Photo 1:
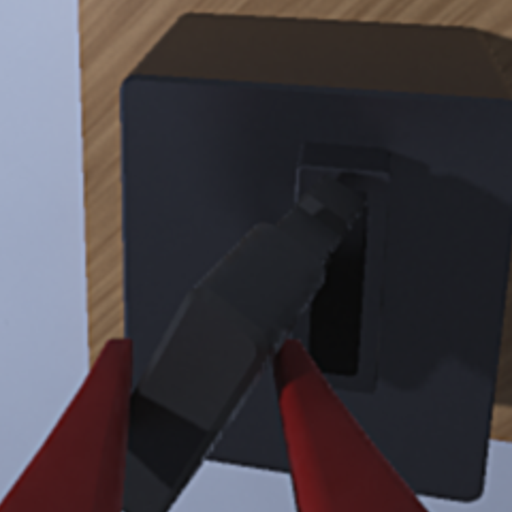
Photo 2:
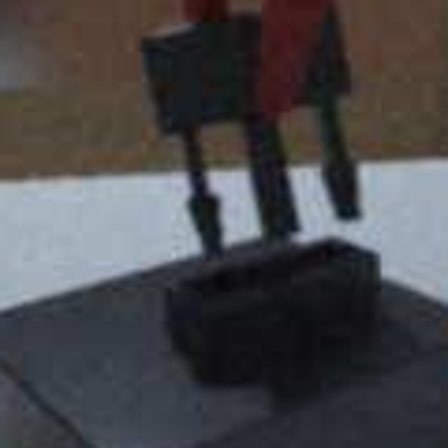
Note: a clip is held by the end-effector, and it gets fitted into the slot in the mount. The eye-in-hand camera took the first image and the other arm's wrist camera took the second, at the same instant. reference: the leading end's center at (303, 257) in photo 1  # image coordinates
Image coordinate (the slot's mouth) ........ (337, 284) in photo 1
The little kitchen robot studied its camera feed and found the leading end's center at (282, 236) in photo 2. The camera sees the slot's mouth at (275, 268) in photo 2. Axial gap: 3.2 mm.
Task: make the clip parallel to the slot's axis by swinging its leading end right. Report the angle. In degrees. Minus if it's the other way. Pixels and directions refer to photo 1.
-17.9

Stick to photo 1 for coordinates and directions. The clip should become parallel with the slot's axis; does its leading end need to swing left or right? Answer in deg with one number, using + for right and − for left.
-17.9

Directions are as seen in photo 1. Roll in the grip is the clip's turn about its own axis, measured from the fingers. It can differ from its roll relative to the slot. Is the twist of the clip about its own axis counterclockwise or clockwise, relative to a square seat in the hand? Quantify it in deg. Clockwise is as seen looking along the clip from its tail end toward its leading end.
clockwise, 25.1°

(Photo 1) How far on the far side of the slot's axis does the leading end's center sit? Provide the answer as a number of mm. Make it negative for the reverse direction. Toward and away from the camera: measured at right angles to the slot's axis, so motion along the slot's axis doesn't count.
-6

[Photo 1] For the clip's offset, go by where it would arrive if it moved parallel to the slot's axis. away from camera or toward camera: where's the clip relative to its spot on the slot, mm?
toward camera, 6 mm

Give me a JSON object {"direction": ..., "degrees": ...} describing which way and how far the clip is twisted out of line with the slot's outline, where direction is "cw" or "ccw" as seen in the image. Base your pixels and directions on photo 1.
{"direction": "cw", "degrees": 25.3}

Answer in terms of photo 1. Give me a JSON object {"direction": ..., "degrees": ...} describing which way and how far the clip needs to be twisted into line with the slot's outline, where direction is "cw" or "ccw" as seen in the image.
{"direction": "ccw", "degrees": 25.3}

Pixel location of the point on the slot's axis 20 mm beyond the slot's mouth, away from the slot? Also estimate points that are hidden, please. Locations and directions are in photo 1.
(333, 362)

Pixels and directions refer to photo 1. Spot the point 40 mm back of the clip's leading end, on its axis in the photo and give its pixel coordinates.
(173, 414)

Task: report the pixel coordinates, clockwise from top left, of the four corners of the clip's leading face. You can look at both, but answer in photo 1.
(324, 172), (368, 203), (283, 335), (244, 305)

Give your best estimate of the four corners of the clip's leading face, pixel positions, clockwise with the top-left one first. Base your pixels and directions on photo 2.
(203, 253), (352, 217), (362, 219), (208, 256)

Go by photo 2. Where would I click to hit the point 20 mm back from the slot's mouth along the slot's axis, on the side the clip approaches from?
(272, 161)

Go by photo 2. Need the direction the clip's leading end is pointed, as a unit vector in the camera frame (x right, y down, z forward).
[0.22, 0.97, 0.11]

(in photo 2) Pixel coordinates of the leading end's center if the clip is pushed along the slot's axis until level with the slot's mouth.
(282, 252)

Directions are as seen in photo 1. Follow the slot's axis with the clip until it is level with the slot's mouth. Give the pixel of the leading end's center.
(304, 247)

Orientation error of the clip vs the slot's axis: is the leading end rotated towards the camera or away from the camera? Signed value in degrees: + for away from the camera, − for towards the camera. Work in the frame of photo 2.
-14.2
